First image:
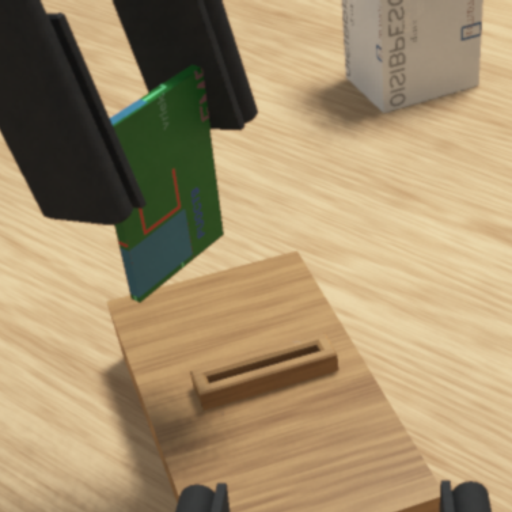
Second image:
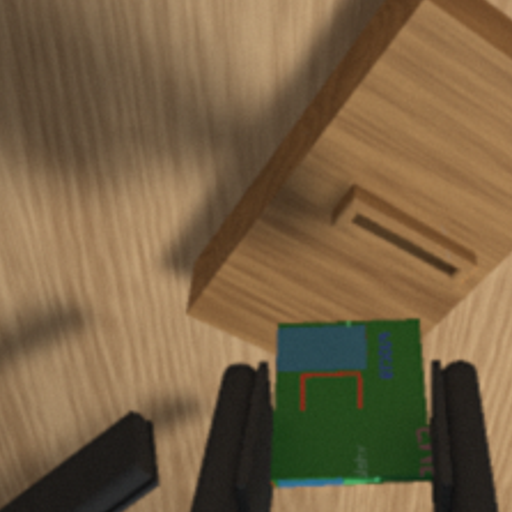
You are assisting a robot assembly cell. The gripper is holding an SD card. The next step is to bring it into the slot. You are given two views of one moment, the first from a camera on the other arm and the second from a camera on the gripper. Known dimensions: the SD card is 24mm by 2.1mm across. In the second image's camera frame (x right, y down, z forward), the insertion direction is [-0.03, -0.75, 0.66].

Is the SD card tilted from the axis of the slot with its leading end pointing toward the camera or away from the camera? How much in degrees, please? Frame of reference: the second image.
toward, 2 deg
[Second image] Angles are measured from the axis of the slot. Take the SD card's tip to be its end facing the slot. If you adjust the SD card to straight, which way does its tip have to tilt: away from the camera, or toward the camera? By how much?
Away from the camera, 2 degrees
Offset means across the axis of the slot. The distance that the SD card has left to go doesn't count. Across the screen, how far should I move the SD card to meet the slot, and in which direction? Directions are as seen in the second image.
11 mm to the right
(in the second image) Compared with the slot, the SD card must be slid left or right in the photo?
Right
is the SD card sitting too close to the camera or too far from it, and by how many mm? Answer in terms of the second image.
too close to the camera, 7 mm
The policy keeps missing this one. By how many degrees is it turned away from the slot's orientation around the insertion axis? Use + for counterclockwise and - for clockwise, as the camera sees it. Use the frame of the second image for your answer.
36°
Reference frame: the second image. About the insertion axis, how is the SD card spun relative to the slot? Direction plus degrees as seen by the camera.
CCW 36°
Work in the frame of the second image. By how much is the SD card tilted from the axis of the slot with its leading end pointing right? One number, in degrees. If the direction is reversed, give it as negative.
-1
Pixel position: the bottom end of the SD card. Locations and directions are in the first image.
(179,266)
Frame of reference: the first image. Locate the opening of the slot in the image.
(263,361)
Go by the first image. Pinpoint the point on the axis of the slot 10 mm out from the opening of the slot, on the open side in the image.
(257,323)
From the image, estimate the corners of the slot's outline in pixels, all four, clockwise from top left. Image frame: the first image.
(205,374), (316,342), (320,349), (208,381)
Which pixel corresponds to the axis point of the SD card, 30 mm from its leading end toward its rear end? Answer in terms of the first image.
(151,108)
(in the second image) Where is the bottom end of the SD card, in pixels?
(349,324)
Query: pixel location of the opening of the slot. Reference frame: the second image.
(406,247)
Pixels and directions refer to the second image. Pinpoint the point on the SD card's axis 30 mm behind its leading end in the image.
(352,470)
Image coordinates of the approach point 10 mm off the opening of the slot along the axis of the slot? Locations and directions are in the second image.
(408,282)
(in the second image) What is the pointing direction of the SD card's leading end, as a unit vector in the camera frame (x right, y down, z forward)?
[-0.05, -0.78, 0.63]
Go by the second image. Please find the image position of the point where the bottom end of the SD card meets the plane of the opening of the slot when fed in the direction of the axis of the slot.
(349,220)
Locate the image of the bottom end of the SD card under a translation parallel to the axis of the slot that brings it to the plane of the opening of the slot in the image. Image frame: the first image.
(205,380)
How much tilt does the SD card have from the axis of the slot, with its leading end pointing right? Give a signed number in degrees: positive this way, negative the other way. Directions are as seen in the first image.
-2
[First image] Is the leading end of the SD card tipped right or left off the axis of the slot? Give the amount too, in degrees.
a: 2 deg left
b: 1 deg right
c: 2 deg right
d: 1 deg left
a
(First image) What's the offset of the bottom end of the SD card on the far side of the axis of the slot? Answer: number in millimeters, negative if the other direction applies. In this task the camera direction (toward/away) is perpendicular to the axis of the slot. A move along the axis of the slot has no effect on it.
-3
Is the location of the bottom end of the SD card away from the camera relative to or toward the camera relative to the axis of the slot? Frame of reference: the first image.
toward
